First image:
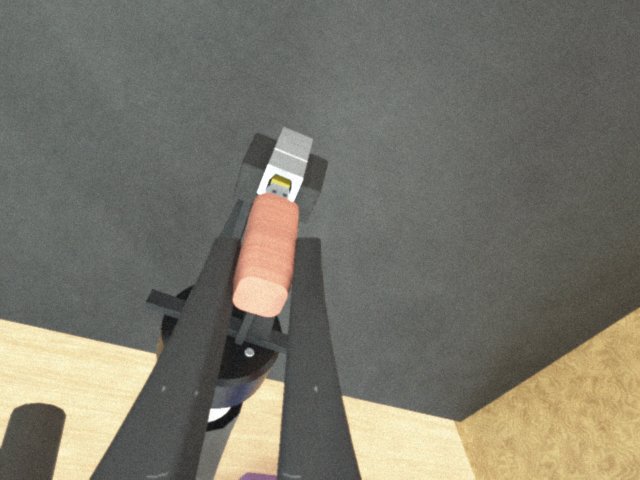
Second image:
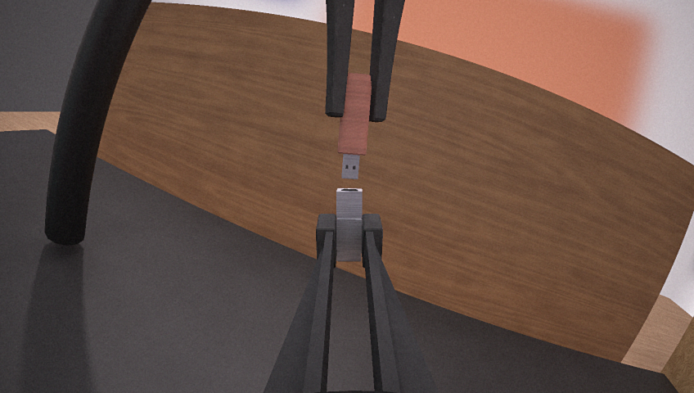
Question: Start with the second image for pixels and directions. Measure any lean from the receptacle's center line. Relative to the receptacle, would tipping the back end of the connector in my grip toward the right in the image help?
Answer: No

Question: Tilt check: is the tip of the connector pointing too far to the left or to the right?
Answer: left
